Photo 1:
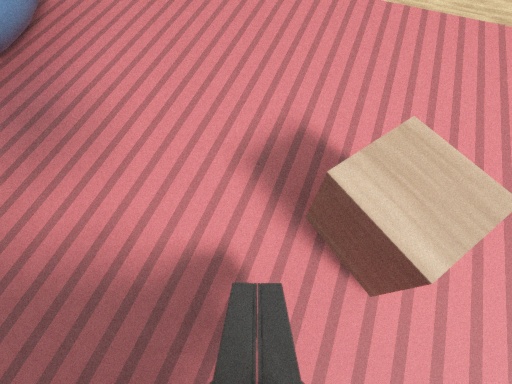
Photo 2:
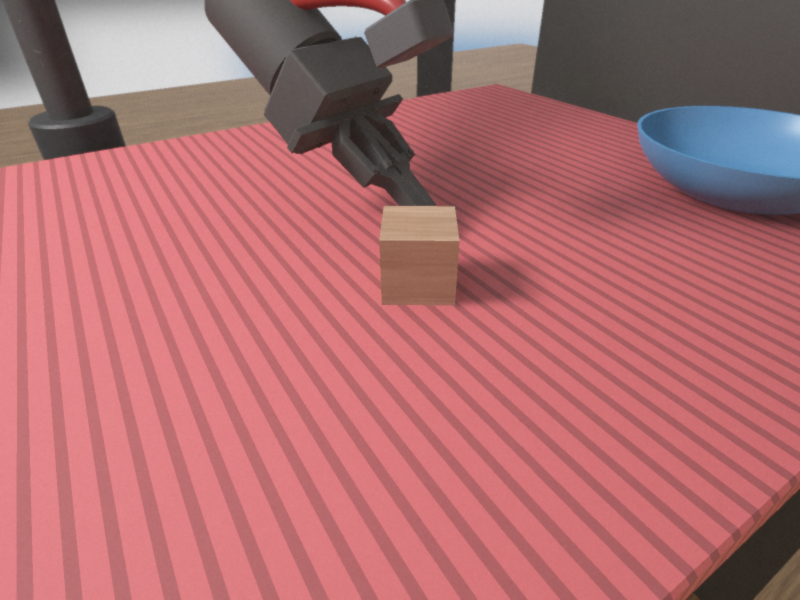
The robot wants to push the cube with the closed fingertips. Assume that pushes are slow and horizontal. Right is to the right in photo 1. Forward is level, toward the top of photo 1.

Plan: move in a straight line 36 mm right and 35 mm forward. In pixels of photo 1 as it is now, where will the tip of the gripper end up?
[340, 207]

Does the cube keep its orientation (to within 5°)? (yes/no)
no

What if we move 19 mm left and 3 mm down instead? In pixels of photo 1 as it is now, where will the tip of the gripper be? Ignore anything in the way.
[205, 296]

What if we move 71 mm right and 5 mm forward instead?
[446, 281]

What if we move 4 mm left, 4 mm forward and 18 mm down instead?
[247, 289]

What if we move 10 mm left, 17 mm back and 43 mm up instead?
[203, 375]

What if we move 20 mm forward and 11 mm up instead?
[257, 234]
